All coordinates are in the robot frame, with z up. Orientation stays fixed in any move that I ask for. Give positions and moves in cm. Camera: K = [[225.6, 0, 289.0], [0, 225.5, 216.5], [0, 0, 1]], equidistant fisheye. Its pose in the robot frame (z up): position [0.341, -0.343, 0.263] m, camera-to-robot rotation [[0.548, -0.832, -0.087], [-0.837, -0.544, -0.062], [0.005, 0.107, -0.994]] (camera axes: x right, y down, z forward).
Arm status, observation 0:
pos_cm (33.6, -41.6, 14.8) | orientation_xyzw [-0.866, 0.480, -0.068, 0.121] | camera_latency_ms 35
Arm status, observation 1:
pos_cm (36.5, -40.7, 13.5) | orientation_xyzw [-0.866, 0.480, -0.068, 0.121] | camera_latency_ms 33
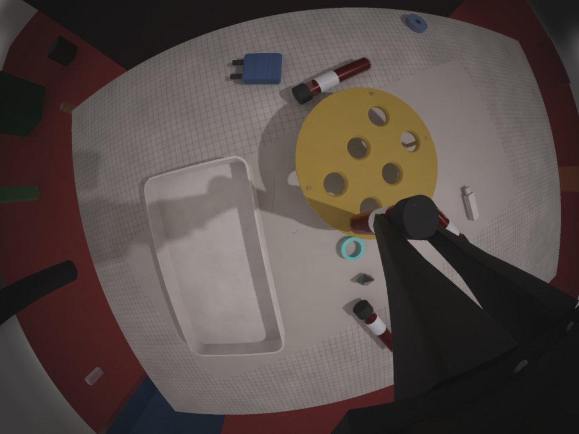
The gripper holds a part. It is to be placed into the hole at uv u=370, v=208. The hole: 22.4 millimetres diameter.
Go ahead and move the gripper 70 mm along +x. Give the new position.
(43.5, -40.7, 13.5)
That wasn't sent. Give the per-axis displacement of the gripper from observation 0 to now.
(2.9, 0.9, -1.3)
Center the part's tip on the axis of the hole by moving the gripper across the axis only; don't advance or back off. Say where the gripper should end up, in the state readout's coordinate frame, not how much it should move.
(38.5, -41.2, 13.5)
